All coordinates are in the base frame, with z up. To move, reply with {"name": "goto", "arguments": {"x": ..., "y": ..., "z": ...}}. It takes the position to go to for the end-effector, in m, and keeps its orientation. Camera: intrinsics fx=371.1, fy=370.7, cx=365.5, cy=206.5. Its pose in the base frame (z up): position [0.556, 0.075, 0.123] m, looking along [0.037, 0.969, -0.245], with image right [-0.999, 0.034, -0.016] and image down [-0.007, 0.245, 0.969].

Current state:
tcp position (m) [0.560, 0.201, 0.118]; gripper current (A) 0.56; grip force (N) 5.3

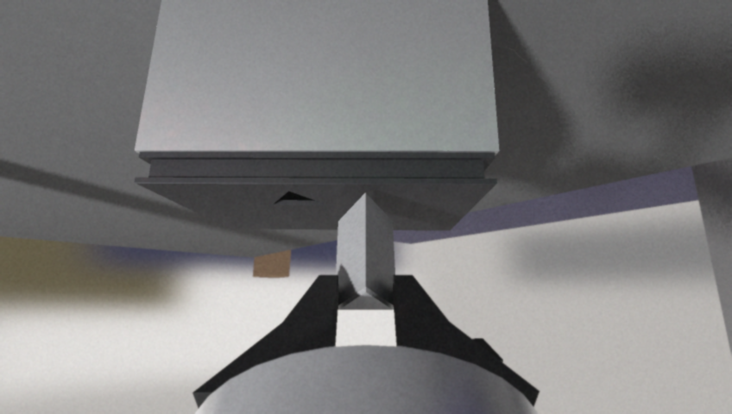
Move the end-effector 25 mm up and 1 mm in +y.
{"name": "goto", "arguments": {"x": 0.560, "y": 0.202, "z": 0.143}}
